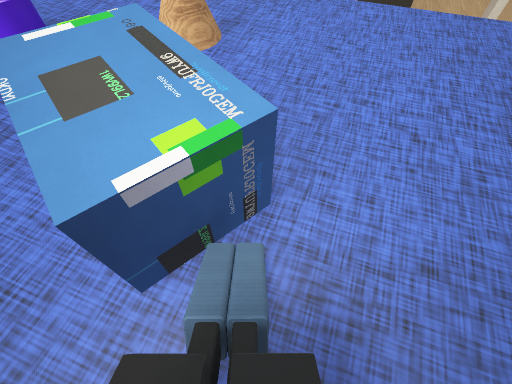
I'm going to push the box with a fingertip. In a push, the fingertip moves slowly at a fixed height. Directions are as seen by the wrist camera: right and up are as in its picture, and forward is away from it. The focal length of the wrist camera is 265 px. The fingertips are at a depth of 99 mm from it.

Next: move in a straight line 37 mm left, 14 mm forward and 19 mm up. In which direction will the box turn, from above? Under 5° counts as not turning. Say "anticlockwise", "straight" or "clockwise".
clockwise

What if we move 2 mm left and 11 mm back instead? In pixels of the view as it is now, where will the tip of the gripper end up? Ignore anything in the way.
(228, 267)
